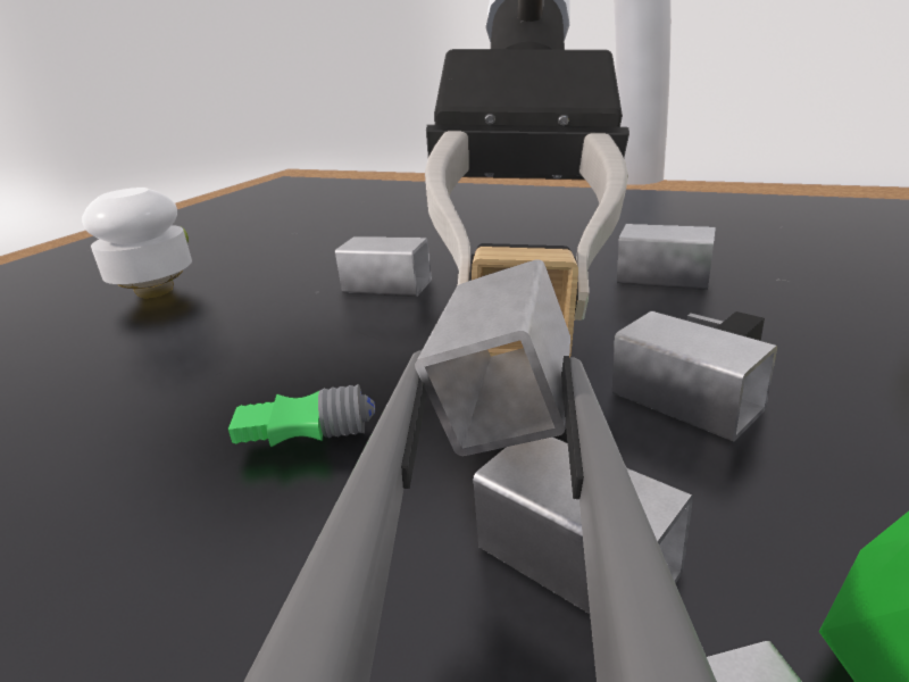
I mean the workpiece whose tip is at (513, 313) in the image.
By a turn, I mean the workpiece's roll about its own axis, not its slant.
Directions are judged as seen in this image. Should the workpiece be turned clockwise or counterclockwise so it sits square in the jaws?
clockwise

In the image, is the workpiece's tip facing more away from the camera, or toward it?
away

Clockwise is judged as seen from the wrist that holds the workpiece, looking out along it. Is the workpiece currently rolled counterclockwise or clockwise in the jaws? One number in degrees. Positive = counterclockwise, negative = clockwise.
23

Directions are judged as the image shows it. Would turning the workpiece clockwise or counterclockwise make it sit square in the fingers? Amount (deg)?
clockwise, 23°

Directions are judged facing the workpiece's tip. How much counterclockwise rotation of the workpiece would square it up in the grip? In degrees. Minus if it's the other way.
23
